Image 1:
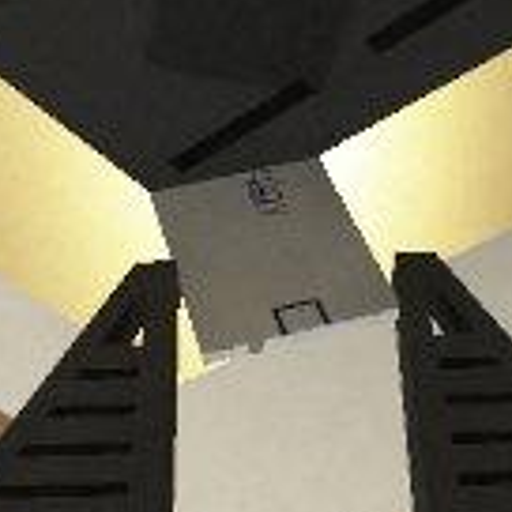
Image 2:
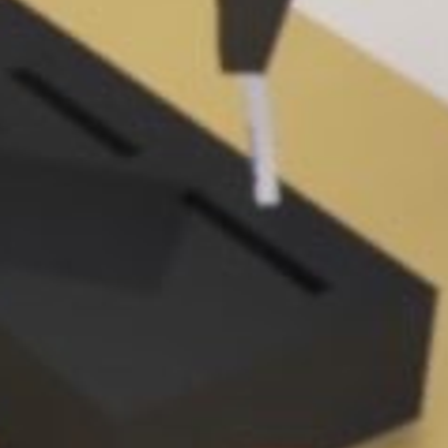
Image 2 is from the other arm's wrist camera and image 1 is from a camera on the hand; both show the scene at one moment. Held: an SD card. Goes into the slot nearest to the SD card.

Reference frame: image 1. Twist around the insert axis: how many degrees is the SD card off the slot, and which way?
36°, clockwise
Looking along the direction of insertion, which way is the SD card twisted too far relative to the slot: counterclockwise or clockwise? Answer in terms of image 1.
clockwise
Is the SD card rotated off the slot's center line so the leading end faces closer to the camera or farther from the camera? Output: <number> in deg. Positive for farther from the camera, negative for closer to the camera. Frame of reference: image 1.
11
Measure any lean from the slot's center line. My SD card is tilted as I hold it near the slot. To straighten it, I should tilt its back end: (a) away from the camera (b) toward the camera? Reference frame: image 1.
a
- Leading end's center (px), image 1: [235, 180]
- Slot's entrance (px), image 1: [239, 128]
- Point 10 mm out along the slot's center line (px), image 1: [238, 179]
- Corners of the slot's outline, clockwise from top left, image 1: [166, 161], [302, 77], [317, 92], [181, 174]
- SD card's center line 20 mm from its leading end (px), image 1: [275, 271]
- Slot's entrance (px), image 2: [252, 241]
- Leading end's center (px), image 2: [262, 172]
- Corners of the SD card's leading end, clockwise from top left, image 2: [247, 144], [265, 142], [278, 202], [259, 205]
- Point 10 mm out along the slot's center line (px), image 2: [259, 169]
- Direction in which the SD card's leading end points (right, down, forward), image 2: [0.14, 0.95, 0.27]
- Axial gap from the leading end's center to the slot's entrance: 9.9 mm
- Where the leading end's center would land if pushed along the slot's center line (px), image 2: [255, 243]
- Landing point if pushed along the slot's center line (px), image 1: [236, 129]
